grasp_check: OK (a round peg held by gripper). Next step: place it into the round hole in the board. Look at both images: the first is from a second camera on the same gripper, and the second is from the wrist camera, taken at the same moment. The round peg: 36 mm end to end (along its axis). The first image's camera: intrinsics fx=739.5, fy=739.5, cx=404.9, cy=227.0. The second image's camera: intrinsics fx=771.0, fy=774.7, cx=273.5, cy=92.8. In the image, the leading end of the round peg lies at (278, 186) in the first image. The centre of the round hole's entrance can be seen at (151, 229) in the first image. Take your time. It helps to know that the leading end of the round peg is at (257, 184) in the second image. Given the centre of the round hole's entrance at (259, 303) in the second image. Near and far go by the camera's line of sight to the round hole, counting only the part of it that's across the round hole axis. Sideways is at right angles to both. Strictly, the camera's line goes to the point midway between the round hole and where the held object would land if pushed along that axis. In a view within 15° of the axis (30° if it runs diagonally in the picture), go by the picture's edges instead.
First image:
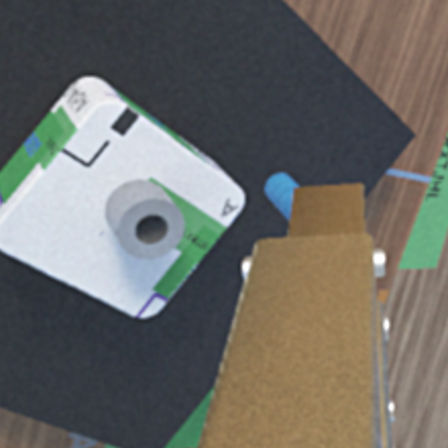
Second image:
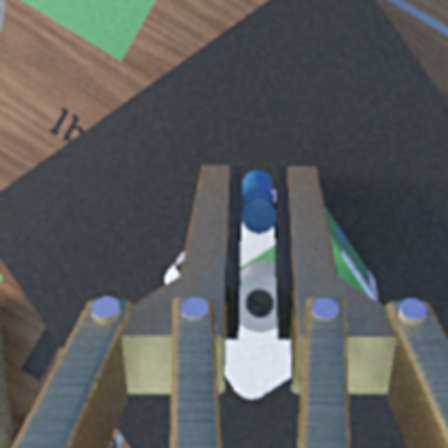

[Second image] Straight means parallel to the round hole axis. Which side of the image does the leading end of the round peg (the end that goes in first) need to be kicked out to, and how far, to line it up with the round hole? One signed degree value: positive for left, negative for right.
-6.6°
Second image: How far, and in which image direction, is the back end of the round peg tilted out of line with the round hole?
6.6° to the right
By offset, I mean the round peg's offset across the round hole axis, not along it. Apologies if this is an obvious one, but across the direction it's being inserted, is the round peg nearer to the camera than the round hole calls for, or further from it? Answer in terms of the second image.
nearer
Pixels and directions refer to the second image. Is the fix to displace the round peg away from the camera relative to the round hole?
Yes
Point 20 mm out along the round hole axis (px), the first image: (177, 266)
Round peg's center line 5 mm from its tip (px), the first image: (287, 196)
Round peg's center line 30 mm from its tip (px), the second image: (258, 210)
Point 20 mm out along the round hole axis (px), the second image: (250, 331)
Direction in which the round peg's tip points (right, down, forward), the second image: [-0.03, -0.07, 1.00]
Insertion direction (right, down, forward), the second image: [0.09, -0.06, 0.99]
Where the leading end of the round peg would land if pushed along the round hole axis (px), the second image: (258, 182)
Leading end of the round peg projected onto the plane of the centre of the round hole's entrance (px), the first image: (274, 182)
